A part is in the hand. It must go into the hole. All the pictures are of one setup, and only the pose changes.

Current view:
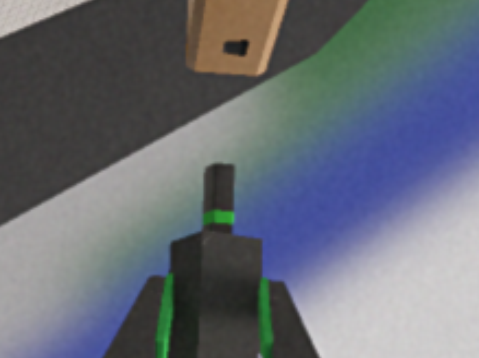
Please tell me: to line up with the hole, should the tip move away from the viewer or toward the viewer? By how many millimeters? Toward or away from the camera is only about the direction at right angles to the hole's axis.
2.3 mm toward
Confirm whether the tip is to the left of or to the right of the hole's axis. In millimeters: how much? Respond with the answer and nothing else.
2.4 mm left
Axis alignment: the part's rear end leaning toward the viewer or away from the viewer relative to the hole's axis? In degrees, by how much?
4° away
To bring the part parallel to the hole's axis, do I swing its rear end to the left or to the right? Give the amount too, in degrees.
0°
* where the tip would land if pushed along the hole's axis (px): (222, 52)
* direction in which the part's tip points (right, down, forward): [0.04, -0.99, 0.15]

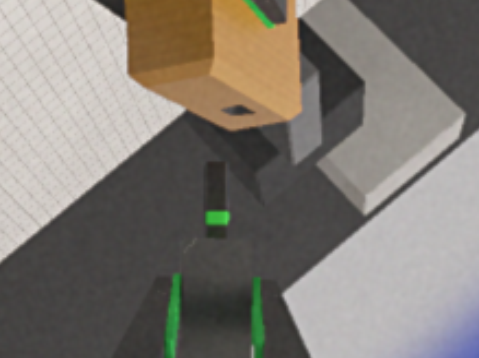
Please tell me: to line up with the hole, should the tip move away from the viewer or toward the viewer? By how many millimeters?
1.7 mm toward
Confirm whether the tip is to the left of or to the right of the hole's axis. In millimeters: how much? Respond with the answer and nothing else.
4.2 mm left
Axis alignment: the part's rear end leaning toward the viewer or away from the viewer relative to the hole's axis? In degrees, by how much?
6° away
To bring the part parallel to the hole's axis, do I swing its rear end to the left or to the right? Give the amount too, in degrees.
3° right
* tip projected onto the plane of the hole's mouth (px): (214, 114)
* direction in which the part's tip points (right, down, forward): [0.01, -1.00, 0.00]

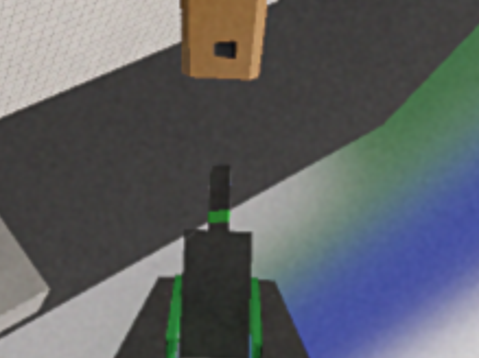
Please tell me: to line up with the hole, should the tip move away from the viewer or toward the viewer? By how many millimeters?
1.1 mm away
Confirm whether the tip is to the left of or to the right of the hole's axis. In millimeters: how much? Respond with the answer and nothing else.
0.4 mm right
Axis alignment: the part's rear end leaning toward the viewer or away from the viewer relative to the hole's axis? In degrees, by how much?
2° away
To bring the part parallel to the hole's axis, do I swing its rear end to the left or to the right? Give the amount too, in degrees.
1° left
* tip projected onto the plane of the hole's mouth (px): (227, 46)
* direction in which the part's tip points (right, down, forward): [0.04, -0.97, 0.26]

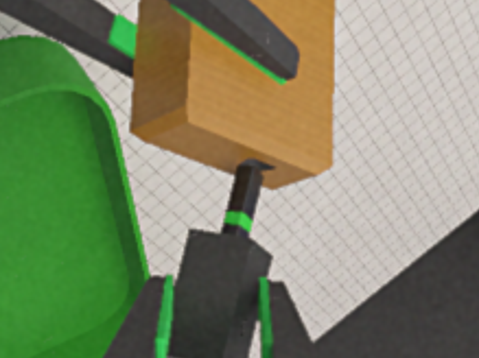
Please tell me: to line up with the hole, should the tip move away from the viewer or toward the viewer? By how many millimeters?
0.9 mm away
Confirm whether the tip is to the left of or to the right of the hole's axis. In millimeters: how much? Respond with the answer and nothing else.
1.0 mm left
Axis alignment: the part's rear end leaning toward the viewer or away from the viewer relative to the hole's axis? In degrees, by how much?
7° away
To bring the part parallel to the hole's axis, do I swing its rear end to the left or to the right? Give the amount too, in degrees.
12° right
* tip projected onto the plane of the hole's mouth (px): (250, 163)
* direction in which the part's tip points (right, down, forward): [0.24, -0.96, 0.12]

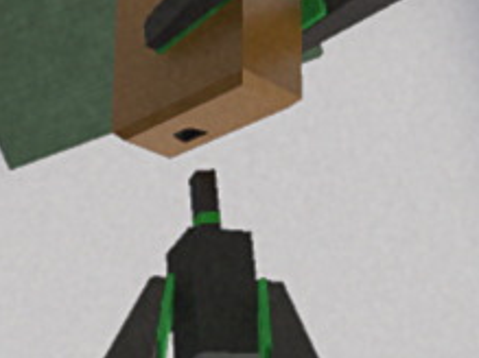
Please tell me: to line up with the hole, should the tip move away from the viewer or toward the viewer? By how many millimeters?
2.8 mm away
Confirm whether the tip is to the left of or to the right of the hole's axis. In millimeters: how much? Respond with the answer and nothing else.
2.5 mm right
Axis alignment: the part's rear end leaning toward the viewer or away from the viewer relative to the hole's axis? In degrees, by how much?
4° toward
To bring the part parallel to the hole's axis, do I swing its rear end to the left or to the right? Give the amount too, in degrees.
5° left
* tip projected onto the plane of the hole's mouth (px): (201, 128)
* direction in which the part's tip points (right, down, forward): [-0.09, -0.93, 0.35]

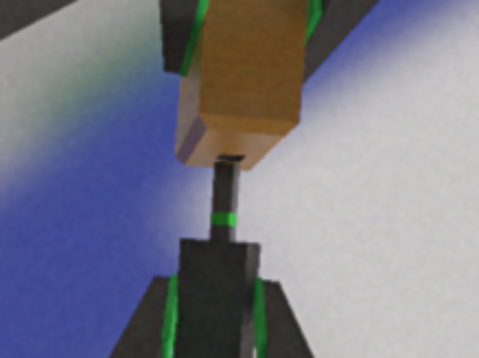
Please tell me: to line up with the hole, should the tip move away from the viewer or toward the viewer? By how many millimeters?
3.2 mm toward
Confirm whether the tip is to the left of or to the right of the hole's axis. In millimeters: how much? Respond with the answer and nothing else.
0.5 mm left
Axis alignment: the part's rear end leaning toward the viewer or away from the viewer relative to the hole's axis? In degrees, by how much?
6° away
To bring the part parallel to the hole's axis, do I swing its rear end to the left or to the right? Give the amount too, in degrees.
0°
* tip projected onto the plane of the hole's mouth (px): (227, 161)
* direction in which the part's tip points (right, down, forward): [0.07, -1.00, -0.04]

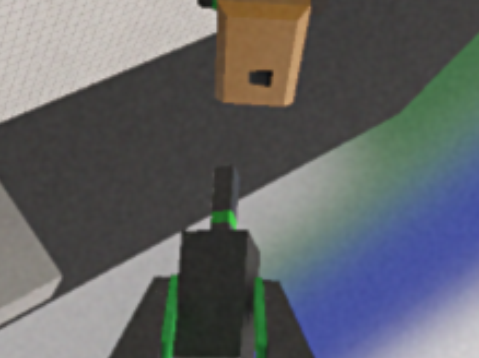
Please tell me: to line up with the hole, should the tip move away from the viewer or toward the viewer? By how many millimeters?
0.3 mm away
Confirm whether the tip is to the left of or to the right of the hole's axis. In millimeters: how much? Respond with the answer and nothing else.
5.3 mm left
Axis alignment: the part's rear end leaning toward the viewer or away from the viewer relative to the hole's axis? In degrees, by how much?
0°
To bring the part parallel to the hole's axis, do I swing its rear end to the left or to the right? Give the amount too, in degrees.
0°
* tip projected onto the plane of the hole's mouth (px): (233, 75)
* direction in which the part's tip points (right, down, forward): [0.07, -0.96, 0.28]

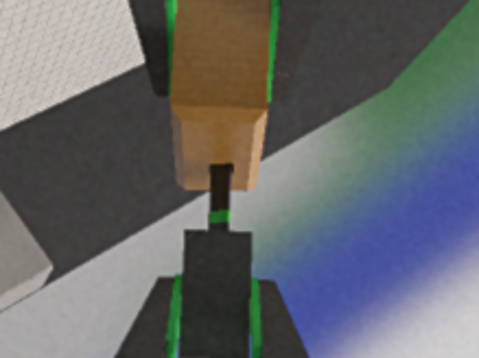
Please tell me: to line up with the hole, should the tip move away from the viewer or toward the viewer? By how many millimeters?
0.0 mm
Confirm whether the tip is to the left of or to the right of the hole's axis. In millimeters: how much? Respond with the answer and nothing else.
0.0 mm
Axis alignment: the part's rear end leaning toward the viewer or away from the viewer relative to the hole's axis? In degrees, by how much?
0°
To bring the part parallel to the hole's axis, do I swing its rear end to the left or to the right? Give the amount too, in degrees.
0°
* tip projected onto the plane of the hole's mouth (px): (221, 169)
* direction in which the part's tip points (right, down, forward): [0.04, -0.97, 0.26]
